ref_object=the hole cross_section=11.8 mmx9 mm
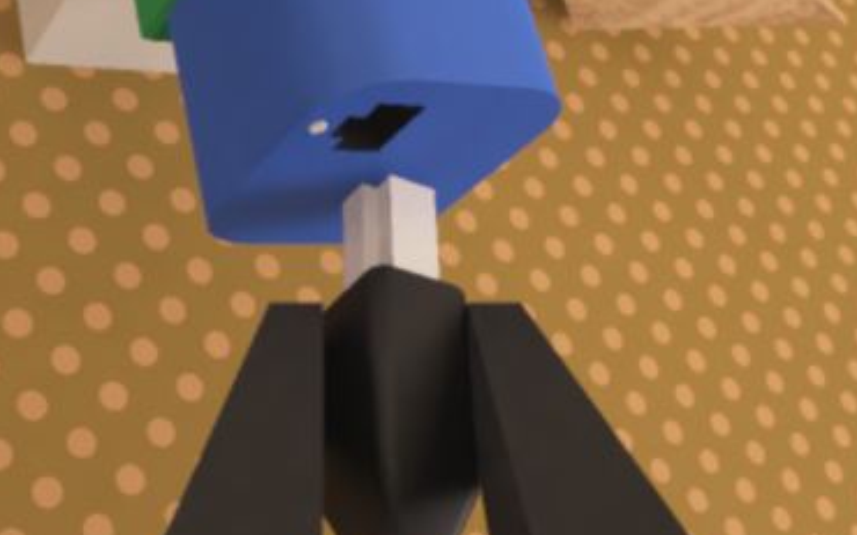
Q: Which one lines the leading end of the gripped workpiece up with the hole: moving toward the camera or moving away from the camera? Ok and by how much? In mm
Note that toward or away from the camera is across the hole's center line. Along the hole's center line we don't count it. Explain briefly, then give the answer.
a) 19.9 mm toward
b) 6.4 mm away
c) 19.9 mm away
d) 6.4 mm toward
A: Tip at (388, 204), hole at (378, 128)
Gap along the axis ≈ 1.9 mm
Pushed straight in, it lands at (385, 191)
Its miss has a component of 62.2 px away from the camera
Scale that way ≈ 3.12 px/mm
Offset = 62.2 / 3.12 = 19.9 mm
So: a
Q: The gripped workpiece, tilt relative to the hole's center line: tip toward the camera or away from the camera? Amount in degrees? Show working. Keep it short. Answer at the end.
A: If it were straight, the gripped workpiece would be seen about 69° from end-on
It's seen about 54° from end-on
Its tail end leans 69 - 54 = 15° toward the camera, so its tip points away from the camera
So: Away, 15 deg
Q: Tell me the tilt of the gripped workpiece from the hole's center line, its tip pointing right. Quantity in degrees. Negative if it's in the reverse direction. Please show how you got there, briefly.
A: Tip at (388, 204)
30 mm back along its center line: (396, 410)
If it were straight, that would be at (445, 425)
The difference has a component of 42.8 px left
At about 8.32 px/mm, that's 42.8 / 8.32 = 5.1 mm
Its tail end leans asin(5.1 / 30) = 10° that way, so its tip points right
So: 10
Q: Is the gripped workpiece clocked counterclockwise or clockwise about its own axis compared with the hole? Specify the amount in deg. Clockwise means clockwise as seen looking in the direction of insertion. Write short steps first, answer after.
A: Across its tip, its midline runs from (359, 194) to (417, 213)
Matched to the hole, that would run from (359, 194) to (417, 212)
So it's rolled about 2° clockwise
So: Clockwise, 2 deg
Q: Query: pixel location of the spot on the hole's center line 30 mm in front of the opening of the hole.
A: (440, 369)
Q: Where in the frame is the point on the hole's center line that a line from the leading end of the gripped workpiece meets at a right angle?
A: (381, 142)
